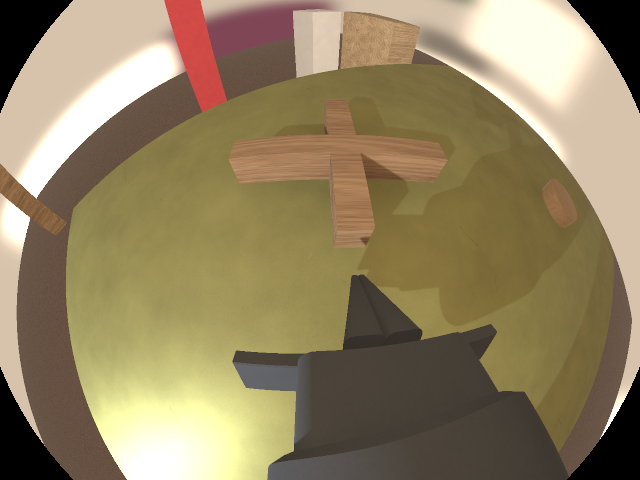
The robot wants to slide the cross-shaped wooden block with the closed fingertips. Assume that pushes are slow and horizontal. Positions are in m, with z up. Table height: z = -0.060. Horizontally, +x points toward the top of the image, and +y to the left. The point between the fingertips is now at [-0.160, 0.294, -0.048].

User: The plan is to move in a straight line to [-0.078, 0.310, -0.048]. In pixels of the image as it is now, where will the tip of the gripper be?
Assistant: [326, 171]

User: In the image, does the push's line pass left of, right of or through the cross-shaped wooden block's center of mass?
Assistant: Left of it

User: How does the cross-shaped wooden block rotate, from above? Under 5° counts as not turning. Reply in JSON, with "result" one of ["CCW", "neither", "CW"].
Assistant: {"result": "CW"}

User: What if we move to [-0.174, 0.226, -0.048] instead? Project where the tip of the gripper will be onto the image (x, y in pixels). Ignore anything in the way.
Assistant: [462, 301]

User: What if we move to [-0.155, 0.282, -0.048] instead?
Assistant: [378, 278]
